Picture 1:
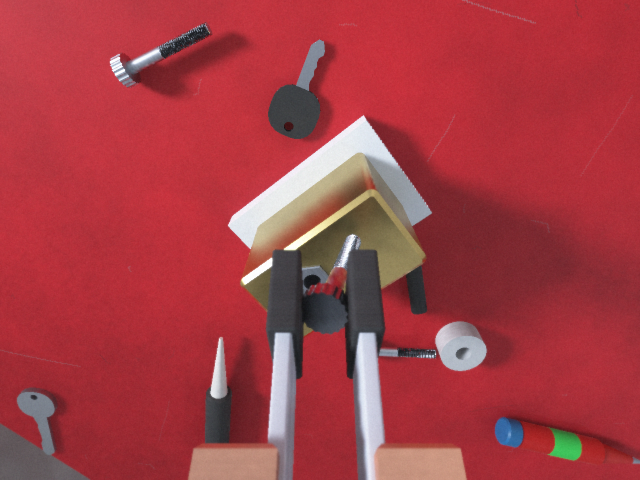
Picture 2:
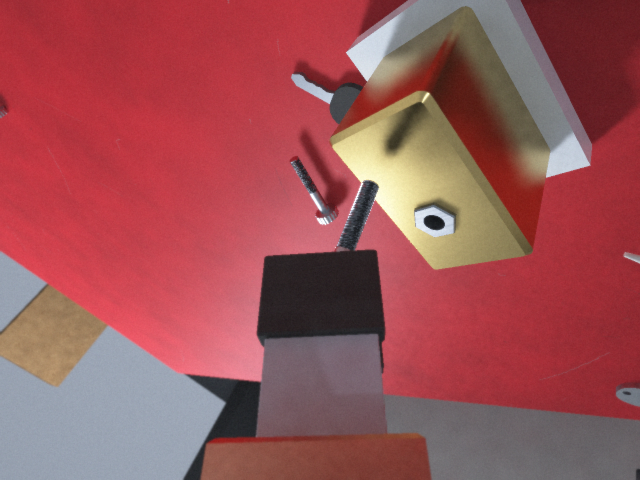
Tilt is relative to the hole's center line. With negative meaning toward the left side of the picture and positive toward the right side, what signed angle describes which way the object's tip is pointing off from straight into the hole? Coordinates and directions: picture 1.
+14.7°

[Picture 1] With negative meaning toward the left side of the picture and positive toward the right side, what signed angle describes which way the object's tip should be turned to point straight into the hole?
-14.7°

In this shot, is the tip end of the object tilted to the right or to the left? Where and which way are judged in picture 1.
It's tilted to the right.

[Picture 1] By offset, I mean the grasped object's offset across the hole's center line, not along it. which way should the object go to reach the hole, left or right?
left

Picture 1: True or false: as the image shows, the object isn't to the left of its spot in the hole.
True

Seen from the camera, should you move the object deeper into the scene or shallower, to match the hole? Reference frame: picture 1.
Deeper

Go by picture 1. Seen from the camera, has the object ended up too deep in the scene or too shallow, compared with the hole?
Too shallow
